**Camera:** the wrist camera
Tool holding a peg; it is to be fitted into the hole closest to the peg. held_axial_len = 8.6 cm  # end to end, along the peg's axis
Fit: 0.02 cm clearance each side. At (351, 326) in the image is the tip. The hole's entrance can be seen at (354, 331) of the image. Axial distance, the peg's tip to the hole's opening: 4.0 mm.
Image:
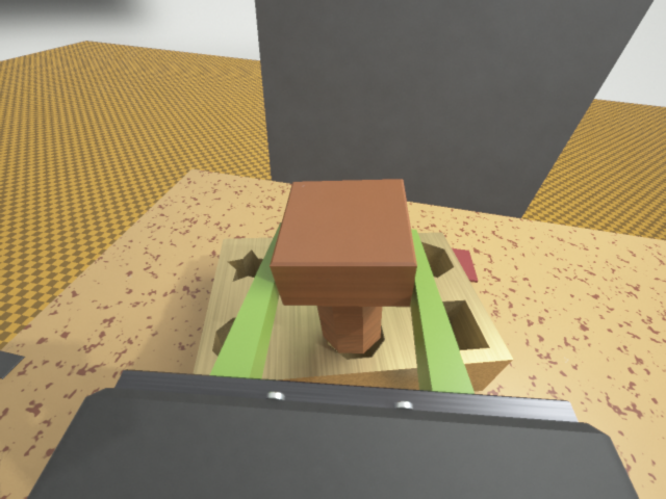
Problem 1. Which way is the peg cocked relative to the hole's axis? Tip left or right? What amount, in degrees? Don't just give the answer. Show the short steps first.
Tip at (351, 326)
50 mm back along its center line: (348, 273)
If it were straight, that would be at (361, 269)
The difference has a component of 12.6 px left
At about 2.09 px/mm, that's 12.6 / 2.09 = 6.0 mm
Its top leans asin(6.0 / 50) = 7° that way, so its tip points right
Answer: Right, 7°

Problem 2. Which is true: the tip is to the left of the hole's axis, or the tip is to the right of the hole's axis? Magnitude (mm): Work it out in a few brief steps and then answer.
Tip at (351, 326), hole at (354, 331)
Gap along the axis ≈ 4.0 mm
Pushed straight in, it lands at (351, 329)
Its miss has a component of 3.7 px left
Scale that way ≈ 1.68 px/mm
Offset = 3.7 / 1.68 = 2.2 mm
Answer: Left, 2.2 mm

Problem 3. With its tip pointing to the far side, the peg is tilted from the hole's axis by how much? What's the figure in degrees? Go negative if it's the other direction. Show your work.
Tip at (351, 326)
50 mm back along its center line: (348, 273)
If it were straight, that would be at (361, 269)
The difference has a component of 5.3 px to the near side
At about 1.55 px/mm, that's 5.3 / 1.55 = 3.4 mm
Its top leans asin(3.4 / 50) = 4° that way, so its tip points to the far side
Answer: +4
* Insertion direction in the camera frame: [-0.06, 0.73, 0.68]
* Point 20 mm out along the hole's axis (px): (358, 311)
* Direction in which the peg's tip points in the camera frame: [0.07, 0.70, 0.71]
